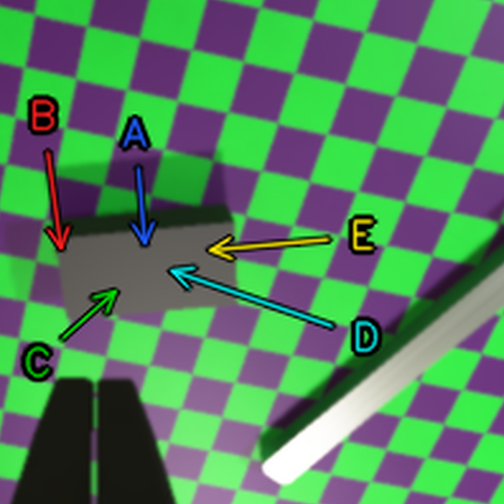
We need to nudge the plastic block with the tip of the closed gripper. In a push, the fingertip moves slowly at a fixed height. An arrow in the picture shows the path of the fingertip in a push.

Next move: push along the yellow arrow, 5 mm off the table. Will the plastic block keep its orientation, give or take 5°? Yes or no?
Yes
